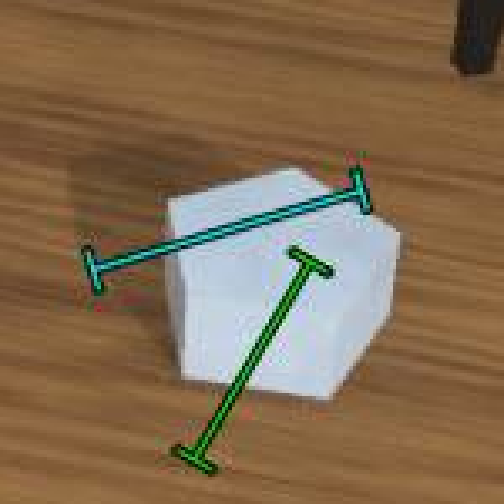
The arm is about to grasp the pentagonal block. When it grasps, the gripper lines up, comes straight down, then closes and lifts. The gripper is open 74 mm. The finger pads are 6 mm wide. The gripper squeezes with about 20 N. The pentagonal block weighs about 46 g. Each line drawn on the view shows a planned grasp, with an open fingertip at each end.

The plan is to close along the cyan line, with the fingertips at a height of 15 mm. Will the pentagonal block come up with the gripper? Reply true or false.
true
